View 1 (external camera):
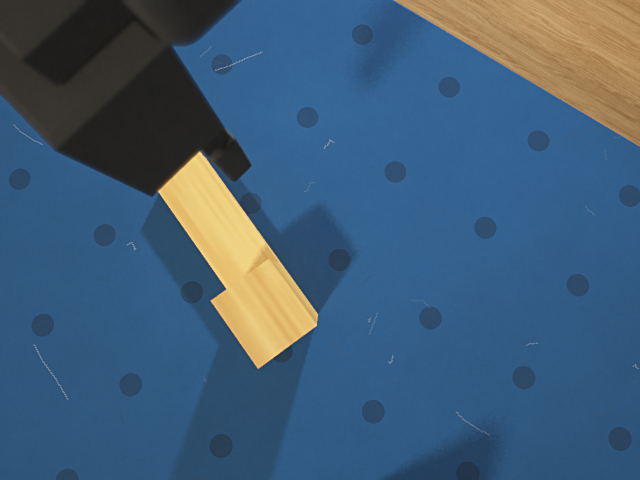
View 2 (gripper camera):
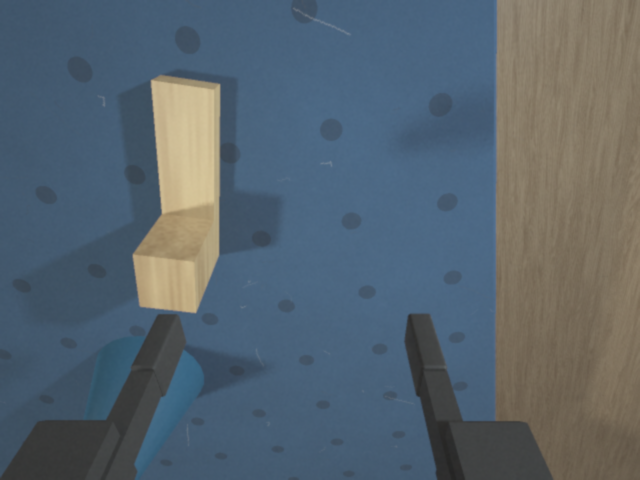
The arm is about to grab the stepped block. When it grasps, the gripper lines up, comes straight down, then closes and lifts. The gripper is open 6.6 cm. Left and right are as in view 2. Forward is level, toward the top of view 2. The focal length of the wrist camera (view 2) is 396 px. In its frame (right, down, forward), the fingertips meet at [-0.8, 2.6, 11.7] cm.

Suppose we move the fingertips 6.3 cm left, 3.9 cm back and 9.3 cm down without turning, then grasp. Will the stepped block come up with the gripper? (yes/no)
yes
